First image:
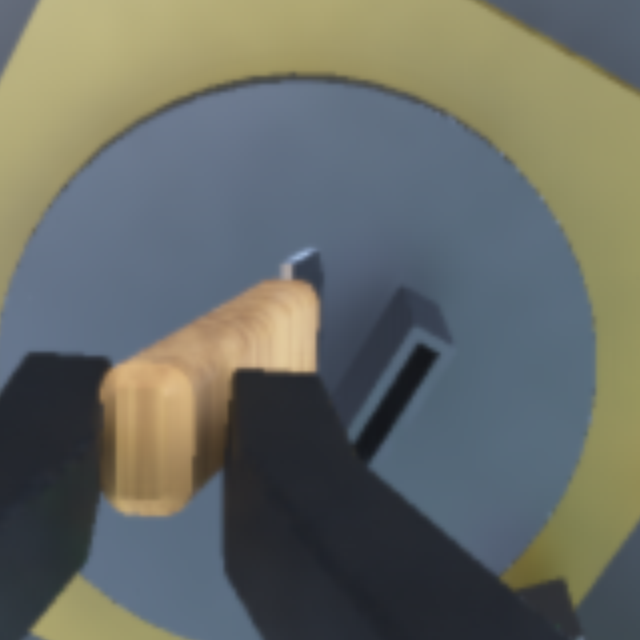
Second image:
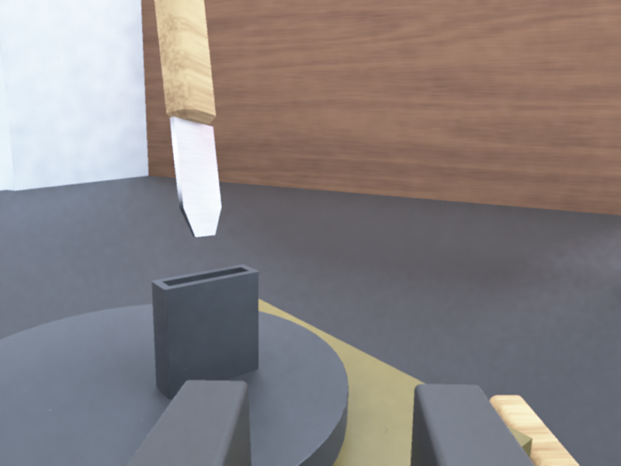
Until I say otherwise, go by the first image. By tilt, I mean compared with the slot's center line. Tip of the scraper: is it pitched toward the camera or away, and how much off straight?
Away, 10°
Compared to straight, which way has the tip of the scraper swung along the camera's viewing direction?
Away from the camera
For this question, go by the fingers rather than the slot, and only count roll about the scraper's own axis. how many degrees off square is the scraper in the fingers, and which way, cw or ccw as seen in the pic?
4° ccw
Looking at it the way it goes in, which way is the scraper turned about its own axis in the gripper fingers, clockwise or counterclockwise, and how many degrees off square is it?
4° counterclockwise
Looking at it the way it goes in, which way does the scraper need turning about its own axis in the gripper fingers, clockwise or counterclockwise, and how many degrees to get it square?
4° clockwise
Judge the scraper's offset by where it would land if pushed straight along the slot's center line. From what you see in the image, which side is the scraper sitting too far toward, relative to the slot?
The left
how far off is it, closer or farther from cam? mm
closer, 19.5 mm
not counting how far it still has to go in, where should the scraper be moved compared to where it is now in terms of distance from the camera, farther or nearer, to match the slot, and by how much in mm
farther, 19.5 mm
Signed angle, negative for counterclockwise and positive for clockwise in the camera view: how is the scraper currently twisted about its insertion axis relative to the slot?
-30°
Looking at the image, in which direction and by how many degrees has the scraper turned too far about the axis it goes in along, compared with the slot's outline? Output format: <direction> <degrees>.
counterclockwise 30
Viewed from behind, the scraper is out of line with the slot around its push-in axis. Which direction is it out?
Counterclockwise
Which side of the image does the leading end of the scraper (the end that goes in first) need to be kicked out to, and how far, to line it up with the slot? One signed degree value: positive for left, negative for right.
9°
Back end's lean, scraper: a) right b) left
b
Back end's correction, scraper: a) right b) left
a
